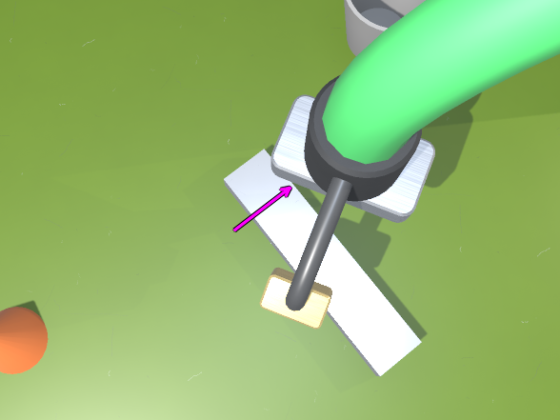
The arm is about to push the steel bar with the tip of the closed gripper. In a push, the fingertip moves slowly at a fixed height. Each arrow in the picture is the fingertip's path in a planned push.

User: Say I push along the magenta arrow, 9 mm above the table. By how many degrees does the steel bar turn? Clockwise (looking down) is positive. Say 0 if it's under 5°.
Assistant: 22
